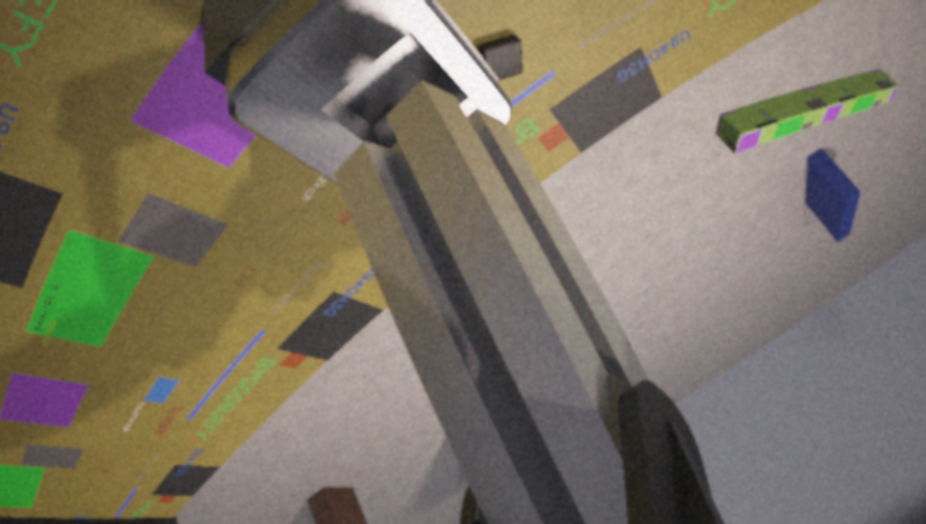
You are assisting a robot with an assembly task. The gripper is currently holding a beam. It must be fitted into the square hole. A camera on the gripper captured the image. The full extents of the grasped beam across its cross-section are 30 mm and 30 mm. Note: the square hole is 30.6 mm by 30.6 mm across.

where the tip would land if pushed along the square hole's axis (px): [389, 88]
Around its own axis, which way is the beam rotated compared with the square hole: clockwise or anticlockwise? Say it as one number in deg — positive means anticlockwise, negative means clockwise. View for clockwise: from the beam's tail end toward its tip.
13
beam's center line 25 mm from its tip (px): [462, 226]
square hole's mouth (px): [398, 101]
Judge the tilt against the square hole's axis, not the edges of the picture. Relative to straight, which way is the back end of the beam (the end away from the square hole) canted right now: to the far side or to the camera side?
Far side
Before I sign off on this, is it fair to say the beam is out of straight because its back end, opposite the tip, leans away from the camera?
Yes
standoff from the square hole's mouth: 27.0 mm
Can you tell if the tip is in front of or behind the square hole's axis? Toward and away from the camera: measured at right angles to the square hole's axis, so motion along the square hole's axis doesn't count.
in front
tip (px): [420, 144]
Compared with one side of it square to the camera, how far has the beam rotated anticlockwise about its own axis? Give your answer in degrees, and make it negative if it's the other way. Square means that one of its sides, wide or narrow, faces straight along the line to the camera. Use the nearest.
29
